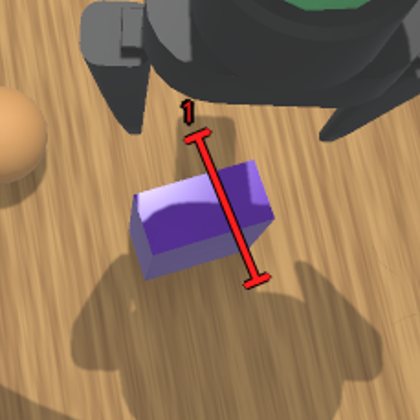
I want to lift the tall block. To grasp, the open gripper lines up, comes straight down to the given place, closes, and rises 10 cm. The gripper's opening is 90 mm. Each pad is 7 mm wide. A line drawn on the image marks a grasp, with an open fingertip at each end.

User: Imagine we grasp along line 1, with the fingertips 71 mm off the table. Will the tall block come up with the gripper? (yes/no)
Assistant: yes
